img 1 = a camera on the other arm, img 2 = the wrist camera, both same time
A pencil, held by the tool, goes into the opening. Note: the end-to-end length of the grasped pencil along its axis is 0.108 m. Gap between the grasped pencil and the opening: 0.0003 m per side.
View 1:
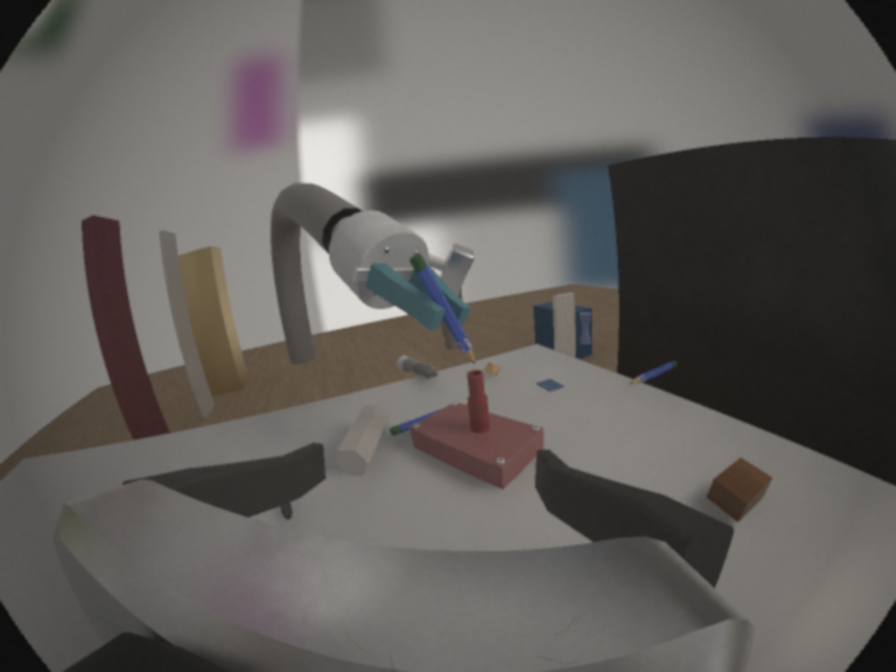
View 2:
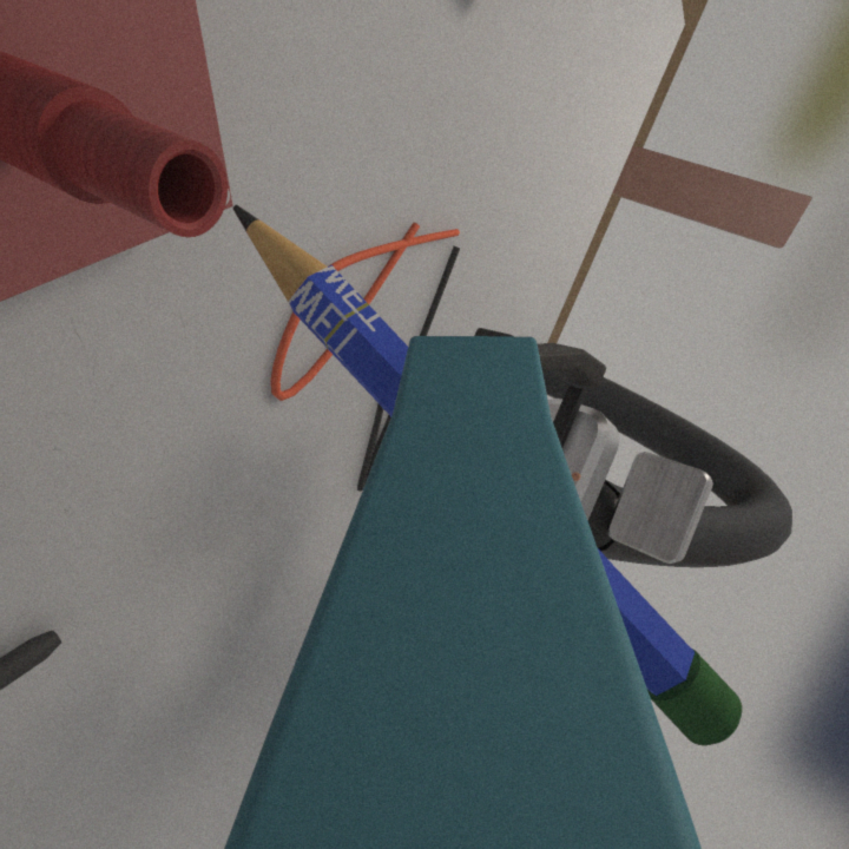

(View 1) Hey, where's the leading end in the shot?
(474, 363)
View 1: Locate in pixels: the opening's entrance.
(474, 372)
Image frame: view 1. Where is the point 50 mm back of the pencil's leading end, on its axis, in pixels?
(449, 318)
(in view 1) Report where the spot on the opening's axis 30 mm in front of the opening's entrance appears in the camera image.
(471, 340)
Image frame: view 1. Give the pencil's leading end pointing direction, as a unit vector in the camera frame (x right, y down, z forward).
[0.44, 0.76, 0.48]
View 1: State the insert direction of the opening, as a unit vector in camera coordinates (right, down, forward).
[0.12, 0.96, 0.26]
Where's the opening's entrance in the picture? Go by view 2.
(191, 191)
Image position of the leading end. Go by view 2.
(235, 207)
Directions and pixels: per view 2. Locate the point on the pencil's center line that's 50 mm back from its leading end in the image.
(454, 440)
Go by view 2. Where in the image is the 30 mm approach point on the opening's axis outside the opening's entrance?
(335, 256)
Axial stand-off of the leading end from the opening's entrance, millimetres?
8.7 mm
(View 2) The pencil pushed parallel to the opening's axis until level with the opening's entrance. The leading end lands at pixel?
(197, 190)
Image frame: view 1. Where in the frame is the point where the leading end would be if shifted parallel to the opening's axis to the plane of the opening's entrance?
(475, 373)
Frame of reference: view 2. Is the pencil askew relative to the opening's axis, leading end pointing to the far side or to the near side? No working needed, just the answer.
Near side
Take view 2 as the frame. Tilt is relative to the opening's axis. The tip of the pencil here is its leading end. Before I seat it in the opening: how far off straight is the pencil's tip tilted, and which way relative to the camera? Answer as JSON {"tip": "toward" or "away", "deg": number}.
{"tip": "toward", "deg": 13}
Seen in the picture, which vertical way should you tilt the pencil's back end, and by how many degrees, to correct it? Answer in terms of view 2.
Up, 22°
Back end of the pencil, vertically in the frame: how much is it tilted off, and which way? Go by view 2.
22°, down
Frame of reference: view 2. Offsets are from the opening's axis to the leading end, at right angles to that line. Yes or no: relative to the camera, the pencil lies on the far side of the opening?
Yes
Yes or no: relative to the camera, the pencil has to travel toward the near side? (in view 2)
Yes
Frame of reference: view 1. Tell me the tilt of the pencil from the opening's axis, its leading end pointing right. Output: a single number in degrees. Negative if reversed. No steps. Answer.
19
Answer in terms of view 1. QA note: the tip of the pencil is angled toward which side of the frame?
Right
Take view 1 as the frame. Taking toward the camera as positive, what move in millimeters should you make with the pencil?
-0.9 mm
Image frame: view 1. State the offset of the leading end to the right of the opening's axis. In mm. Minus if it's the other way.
0.8
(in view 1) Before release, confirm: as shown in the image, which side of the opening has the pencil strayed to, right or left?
Right
